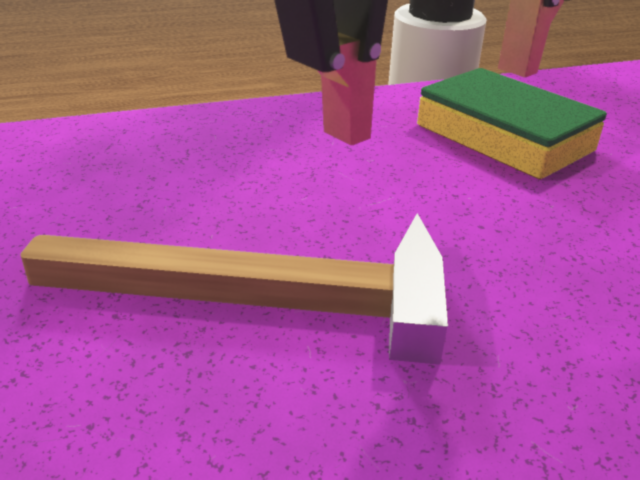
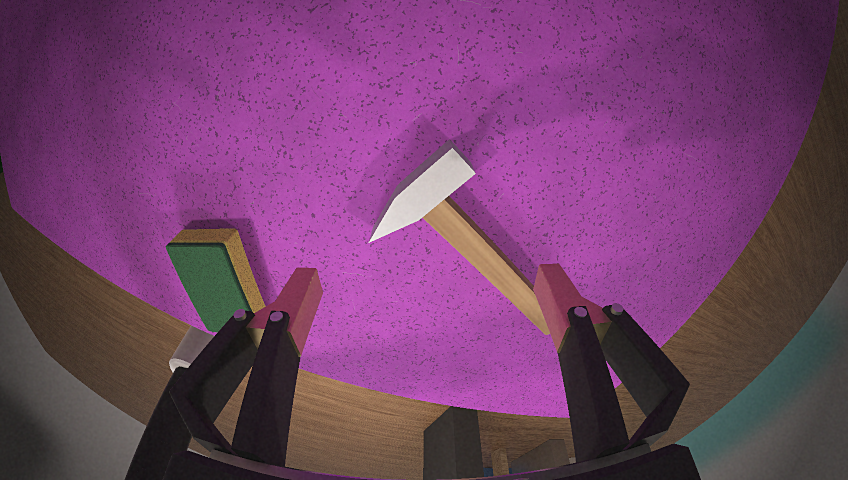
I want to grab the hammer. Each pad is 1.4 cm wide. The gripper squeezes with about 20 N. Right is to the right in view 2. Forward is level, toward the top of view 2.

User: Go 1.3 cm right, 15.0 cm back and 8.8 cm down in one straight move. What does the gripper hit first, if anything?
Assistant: Nothing
